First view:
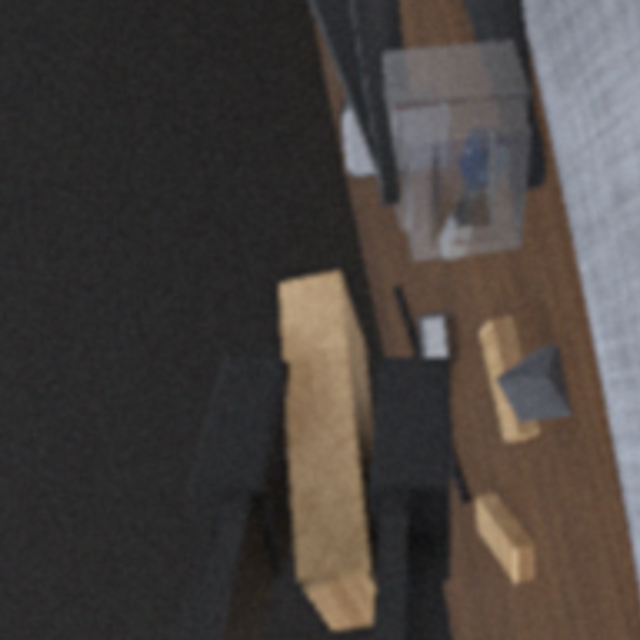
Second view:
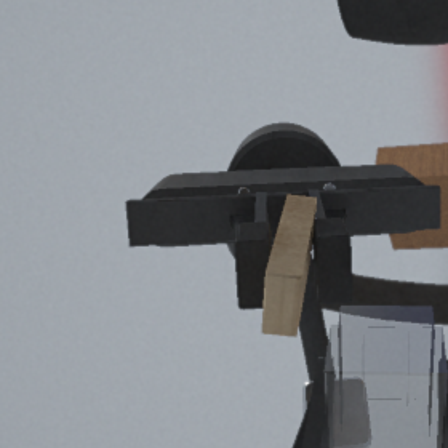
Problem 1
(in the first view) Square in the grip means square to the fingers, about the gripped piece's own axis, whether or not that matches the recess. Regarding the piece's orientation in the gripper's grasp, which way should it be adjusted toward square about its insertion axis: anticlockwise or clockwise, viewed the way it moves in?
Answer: Clockwise
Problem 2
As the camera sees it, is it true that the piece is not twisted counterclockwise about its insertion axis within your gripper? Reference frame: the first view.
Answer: No
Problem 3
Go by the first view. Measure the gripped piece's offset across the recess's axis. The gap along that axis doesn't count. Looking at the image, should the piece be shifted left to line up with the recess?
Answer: No
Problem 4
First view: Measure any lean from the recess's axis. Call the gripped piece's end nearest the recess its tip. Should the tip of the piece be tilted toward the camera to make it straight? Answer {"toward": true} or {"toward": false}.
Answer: {"toward": true}
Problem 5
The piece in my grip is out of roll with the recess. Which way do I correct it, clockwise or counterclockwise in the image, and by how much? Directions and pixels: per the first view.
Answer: Clockwise, by 7°.
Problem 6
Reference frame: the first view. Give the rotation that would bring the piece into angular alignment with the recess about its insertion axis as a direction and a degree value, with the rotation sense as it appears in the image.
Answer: clockwise 7 deg
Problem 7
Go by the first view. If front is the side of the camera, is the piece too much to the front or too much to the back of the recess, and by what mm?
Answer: Too much to the front, 2.2 mm.
